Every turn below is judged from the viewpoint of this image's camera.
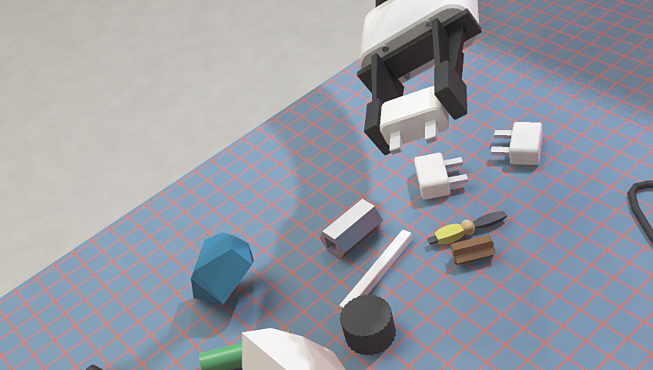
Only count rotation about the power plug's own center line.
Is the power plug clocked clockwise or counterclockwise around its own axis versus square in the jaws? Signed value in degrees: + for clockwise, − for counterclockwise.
11
